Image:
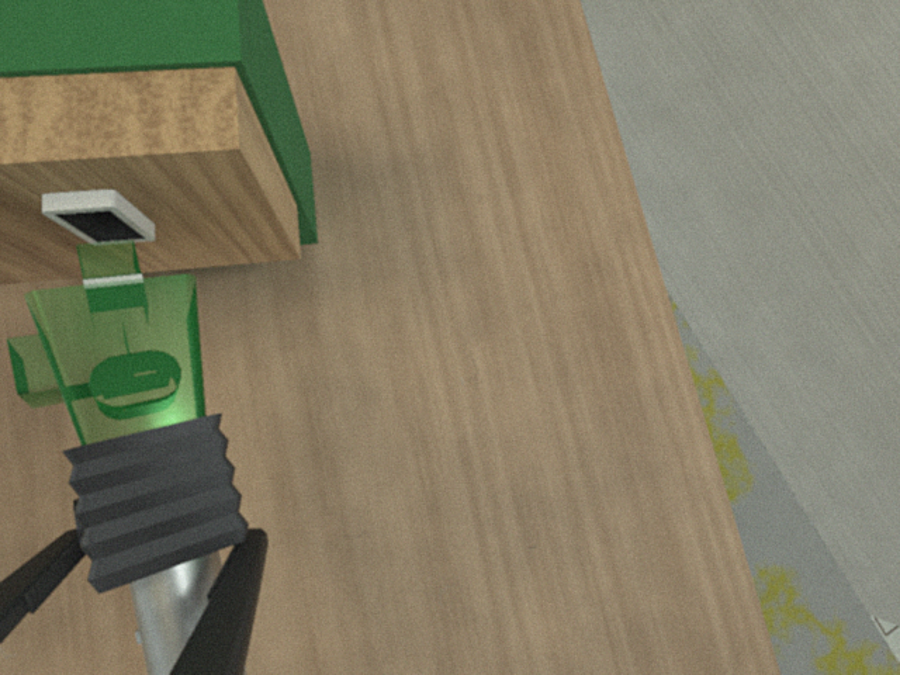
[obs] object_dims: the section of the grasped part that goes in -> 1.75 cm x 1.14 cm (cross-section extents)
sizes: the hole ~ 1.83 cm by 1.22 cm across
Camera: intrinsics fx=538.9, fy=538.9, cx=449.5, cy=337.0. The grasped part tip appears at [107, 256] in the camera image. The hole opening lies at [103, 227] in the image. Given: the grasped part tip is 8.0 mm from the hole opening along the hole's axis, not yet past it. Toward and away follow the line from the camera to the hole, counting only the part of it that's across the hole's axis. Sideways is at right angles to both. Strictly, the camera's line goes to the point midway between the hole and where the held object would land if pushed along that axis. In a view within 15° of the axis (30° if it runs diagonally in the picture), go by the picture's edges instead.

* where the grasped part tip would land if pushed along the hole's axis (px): [106, 225]
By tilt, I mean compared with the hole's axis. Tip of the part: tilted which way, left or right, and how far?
9.1° to the left
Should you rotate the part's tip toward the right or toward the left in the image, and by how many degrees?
Toward the right, 9.1°
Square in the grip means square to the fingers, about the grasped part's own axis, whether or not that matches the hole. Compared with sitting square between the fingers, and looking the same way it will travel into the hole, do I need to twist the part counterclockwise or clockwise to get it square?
counterclockwise
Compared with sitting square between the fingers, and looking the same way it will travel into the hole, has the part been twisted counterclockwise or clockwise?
clockwise
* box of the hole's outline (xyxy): [53, 210, 146, 242]
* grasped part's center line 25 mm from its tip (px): [128, 354]
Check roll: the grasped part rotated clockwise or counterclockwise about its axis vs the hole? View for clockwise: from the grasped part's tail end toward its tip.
clockwise
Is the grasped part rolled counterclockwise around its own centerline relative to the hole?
no
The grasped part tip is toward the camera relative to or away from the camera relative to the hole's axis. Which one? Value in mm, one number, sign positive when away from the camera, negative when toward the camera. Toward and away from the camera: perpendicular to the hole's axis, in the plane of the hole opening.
-1.5
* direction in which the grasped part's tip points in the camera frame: [-0.29, -0.95, 0.14]
